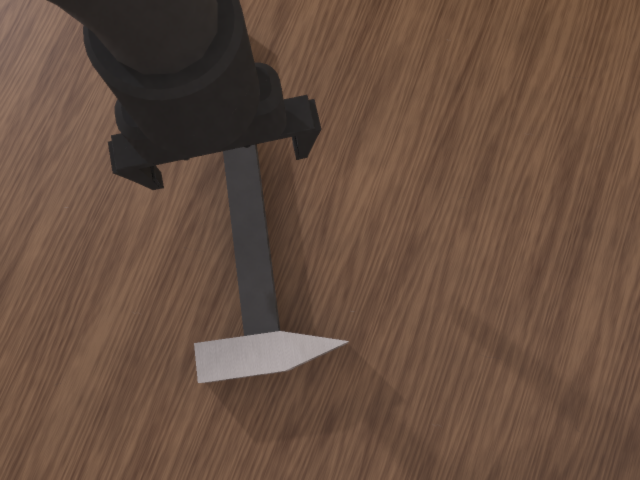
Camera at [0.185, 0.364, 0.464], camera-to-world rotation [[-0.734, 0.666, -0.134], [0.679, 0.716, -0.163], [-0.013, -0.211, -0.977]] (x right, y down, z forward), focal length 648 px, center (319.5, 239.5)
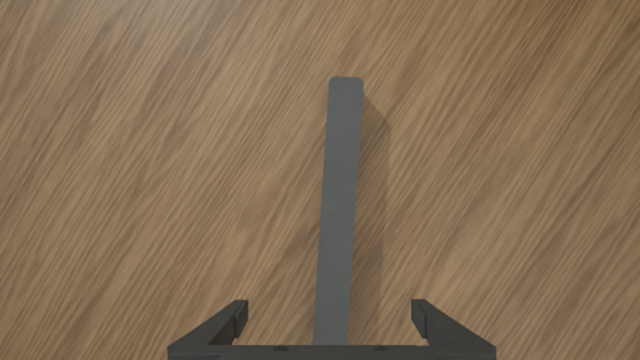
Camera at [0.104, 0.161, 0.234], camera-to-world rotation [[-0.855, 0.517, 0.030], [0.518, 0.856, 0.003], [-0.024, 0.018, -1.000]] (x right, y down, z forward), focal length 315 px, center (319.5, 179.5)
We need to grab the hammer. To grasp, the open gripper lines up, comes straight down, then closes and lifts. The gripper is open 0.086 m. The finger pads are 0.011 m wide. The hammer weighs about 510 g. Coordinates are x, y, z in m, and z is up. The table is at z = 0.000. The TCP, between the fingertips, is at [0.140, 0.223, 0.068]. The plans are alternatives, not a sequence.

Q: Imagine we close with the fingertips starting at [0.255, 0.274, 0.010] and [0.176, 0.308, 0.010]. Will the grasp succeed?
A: Yes

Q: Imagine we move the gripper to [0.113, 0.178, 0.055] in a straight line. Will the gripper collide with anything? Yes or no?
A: No

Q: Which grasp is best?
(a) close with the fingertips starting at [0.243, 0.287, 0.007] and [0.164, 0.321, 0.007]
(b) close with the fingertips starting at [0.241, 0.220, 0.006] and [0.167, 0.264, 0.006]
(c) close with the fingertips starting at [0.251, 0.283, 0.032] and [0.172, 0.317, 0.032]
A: (a)
